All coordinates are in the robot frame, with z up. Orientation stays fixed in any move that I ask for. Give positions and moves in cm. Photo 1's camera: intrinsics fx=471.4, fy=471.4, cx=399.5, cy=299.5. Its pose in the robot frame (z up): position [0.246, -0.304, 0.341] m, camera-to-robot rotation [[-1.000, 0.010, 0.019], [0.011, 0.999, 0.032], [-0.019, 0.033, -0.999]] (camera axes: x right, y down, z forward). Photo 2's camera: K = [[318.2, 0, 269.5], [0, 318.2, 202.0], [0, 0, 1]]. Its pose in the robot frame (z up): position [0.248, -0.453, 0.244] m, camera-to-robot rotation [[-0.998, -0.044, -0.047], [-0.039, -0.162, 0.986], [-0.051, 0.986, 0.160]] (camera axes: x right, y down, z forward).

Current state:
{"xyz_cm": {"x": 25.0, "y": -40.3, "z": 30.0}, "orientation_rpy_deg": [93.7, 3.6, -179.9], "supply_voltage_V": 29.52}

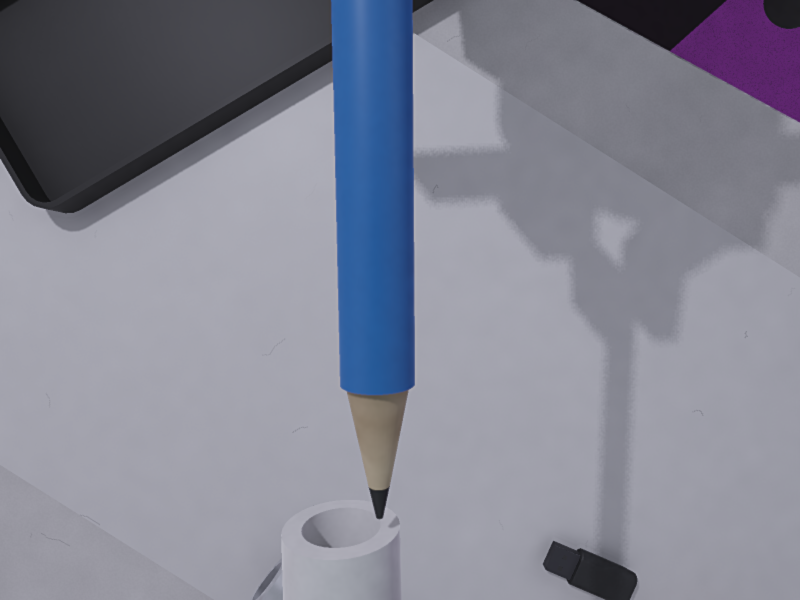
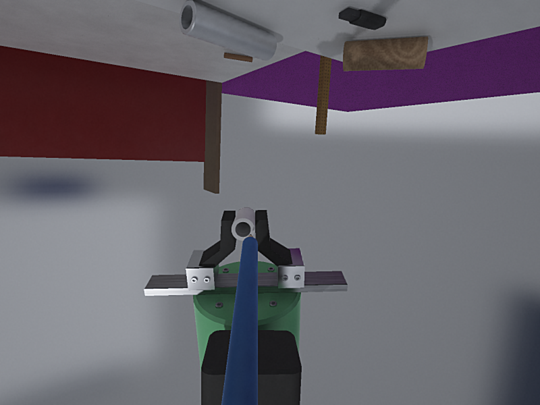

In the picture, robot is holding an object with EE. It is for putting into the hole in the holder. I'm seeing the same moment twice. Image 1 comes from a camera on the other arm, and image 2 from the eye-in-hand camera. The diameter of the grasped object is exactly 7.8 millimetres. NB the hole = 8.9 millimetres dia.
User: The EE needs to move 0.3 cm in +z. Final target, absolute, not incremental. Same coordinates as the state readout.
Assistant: {"x": 25.0, "y": -40.3, "z": 30.3}
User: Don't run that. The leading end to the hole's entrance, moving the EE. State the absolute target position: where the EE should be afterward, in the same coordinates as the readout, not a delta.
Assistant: {"x": 25.4, "y": -40.1, "z": 29.8}
